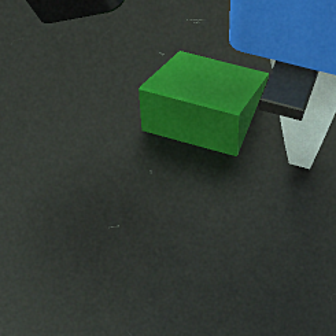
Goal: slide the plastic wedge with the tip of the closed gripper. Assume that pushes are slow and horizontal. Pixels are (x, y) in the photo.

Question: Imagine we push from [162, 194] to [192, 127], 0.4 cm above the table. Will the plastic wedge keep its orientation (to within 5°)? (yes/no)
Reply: yes

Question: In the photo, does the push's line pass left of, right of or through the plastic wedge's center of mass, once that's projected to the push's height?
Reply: Through it

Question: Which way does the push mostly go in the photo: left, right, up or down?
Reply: up
